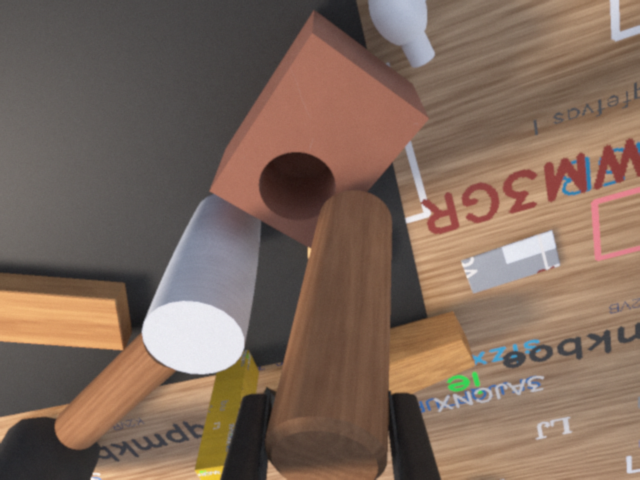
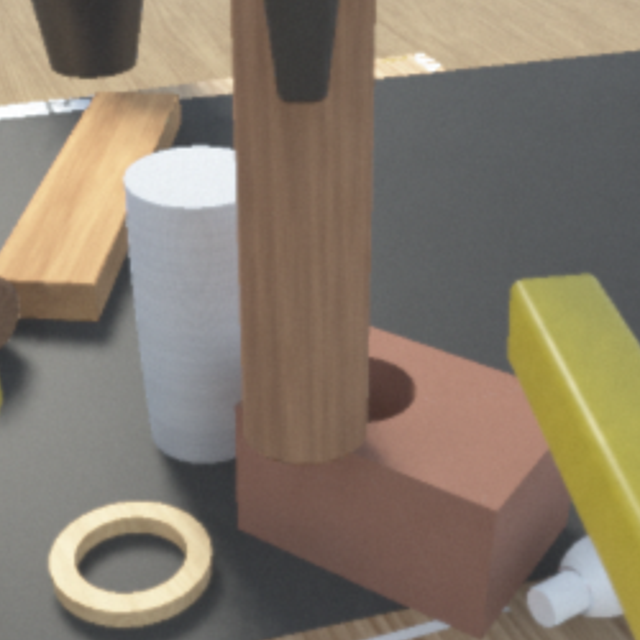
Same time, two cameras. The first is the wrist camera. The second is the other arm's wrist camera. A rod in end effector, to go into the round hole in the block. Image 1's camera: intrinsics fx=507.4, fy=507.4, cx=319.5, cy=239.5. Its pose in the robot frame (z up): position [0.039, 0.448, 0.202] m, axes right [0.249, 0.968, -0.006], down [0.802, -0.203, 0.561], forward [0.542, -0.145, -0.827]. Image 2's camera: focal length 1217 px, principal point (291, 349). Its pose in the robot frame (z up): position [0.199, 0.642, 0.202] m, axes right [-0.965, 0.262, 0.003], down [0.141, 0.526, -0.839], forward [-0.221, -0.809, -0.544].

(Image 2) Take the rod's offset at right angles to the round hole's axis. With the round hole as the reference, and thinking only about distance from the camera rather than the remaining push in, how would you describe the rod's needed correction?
Further from the camera
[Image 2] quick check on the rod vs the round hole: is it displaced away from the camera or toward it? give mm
toward the camera, 22.3 mm
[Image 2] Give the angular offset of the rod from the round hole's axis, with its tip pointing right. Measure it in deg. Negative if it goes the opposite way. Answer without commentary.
+1
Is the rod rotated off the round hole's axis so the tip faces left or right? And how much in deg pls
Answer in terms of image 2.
Right, 1 degree
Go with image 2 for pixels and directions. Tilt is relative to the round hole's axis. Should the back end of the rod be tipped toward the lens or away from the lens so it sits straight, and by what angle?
Toward the lens, 7°
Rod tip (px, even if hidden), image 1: (355, 219)
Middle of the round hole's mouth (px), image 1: (297, 187)
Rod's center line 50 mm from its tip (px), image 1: (343, 309)
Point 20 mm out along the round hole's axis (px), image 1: (294, 216)
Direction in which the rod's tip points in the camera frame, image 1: [0.13, -0.57, 0.82]
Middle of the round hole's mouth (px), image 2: (356, 388)
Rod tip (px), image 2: (305, 438)
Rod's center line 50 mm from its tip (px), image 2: (304, 225)
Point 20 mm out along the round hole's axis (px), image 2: (359, 316)
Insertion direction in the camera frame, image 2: [0.00, 0.84, 0.54]
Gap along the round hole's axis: 1.5 mm
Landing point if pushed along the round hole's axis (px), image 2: (305, 443)
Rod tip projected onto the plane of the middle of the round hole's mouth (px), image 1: (355, 217)
